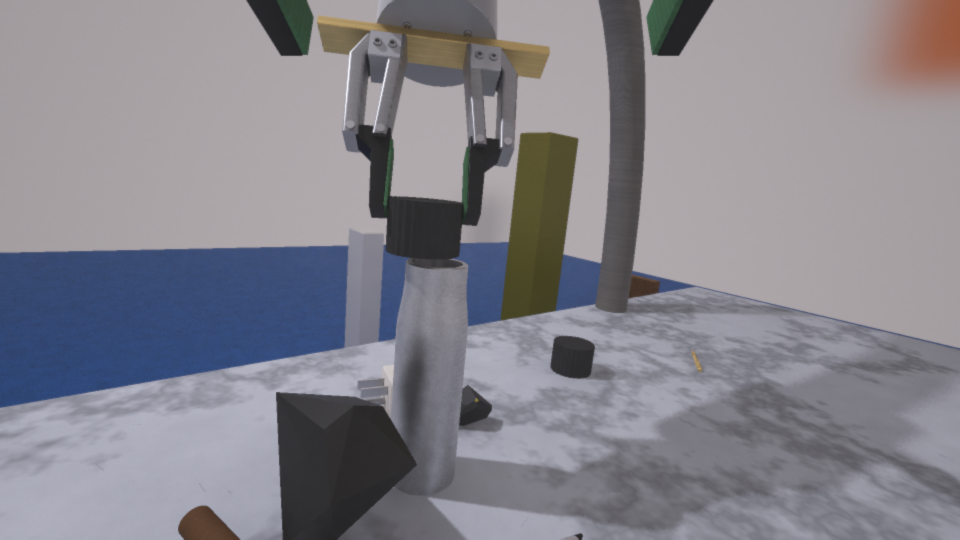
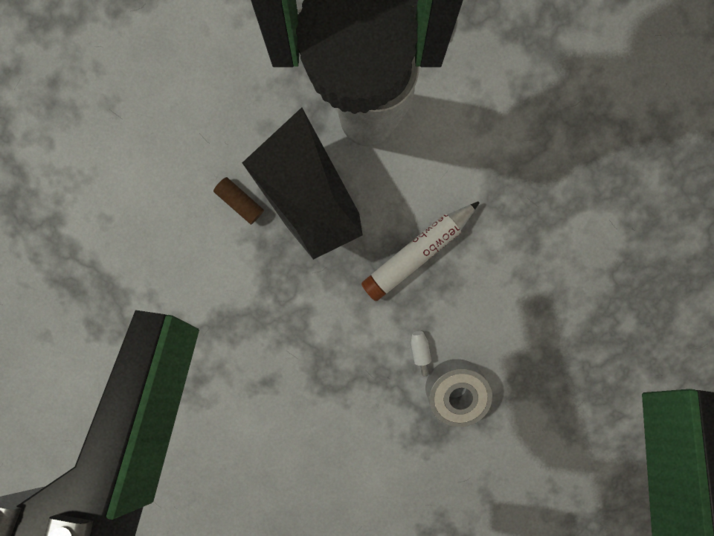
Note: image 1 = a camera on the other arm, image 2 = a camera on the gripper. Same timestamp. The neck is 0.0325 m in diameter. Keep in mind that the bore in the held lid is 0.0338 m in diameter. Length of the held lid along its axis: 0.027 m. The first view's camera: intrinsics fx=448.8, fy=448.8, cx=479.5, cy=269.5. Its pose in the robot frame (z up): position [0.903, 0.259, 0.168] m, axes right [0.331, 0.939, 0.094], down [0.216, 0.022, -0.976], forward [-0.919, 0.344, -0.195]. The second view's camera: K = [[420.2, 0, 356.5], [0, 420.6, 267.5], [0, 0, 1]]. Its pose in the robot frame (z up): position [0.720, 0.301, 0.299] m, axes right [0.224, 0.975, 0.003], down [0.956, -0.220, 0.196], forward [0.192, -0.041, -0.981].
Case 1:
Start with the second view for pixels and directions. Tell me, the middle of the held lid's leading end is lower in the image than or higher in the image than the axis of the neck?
higher
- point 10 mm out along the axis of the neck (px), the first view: [438, 243]
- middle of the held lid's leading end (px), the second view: [357, 60]
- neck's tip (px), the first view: [437, 262]
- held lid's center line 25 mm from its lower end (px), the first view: [426, 204]
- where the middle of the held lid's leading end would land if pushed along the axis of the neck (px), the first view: [422, 260]
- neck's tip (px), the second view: [377, 67]
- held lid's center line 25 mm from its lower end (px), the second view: [357, 37]
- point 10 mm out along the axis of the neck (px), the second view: [379, 59]
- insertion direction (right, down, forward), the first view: [-0.09, 0.98, 0.20]

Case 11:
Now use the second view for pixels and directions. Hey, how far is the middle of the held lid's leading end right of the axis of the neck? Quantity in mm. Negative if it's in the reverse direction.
-8

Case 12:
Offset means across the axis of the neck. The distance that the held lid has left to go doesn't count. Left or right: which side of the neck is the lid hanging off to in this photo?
left
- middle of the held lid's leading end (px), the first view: [422, 252]
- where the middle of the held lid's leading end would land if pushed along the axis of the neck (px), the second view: [357, 63]
